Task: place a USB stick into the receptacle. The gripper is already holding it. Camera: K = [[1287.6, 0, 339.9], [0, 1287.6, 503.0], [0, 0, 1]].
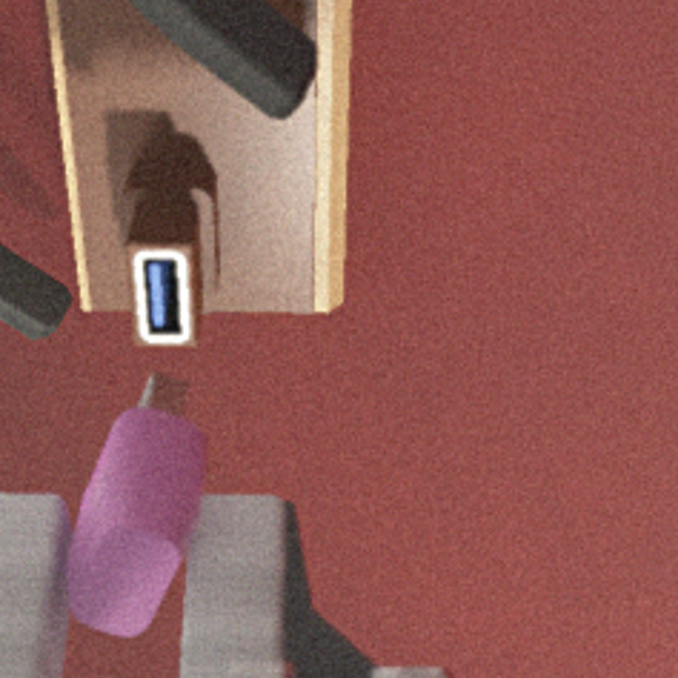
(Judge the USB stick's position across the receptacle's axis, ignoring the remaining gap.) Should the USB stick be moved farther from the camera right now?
Yes
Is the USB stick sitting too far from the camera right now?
No
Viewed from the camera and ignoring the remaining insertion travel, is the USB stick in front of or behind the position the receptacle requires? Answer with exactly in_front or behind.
in_front
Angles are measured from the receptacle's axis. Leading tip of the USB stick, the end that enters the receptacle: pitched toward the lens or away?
Away
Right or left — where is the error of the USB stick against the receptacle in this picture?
Right
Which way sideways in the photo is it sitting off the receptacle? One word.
right
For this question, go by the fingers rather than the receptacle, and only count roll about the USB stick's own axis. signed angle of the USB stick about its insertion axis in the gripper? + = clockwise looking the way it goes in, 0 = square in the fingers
+23.5°
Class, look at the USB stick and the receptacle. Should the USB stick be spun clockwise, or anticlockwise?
anticlockwise
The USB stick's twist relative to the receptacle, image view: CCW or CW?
CW
